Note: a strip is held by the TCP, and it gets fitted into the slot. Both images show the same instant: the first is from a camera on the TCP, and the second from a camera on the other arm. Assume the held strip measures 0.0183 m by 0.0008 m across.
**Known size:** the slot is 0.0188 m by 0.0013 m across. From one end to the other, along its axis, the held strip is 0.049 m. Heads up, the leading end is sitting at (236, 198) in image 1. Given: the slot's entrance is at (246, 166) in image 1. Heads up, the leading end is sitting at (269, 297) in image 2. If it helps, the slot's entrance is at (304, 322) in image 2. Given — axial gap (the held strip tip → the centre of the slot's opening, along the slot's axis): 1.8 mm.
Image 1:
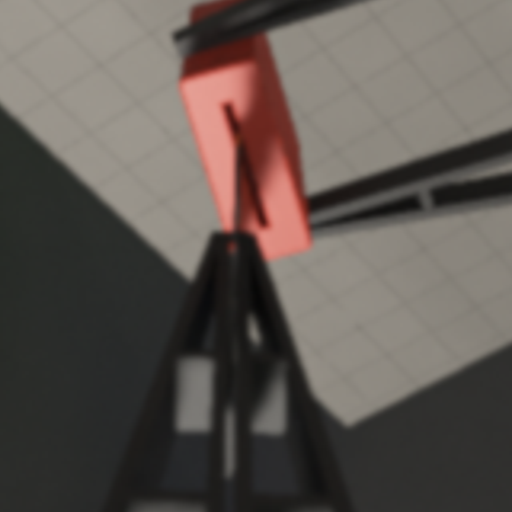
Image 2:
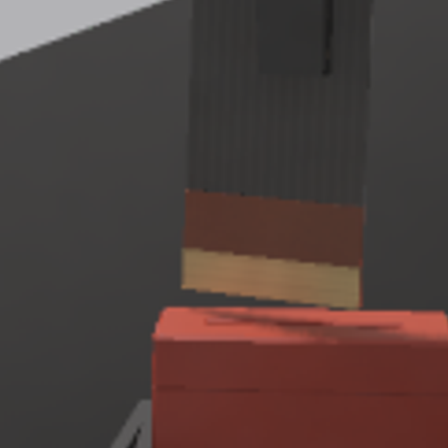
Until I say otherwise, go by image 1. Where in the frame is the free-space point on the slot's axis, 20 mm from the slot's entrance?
(246, 230)
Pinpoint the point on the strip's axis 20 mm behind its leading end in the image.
(234, 264)
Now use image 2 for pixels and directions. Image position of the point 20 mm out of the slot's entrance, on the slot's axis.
(307, 118)
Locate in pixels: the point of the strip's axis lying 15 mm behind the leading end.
(275, 147)
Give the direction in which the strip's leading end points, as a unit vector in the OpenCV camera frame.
[-0.04, 0.99, 0.09]
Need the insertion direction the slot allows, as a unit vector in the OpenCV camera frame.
[-0.01, 1.00, 0.09]
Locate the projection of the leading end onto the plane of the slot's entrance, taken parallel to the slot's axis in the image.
(269, 315)
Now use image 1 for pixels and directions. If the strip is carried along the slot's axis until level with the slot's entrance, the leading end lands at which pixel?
(236, 193)
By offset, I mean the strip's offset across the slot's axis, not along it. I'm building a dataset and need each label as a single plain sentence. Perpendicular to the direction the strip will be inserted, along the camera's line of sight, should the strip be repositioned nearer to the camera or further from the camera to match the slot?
It should be repositioned nearer to the camera.
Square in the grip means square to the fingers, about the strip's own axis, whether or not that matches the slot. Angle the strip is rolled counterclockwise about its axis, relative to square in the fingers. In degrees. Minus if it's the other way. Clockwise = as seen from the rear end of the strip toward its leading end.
0
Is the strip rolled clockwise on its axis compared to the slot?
yes
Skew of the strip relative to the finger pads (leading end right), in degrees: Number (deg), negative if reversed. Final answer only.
0
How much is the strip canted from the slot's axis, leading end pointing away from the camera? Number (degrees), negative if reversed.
1
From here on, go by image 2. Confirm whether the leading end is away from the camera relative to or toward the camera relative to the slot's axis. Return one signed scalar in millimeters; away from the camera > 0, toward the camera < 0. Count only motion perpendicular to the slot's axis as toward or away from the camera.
2
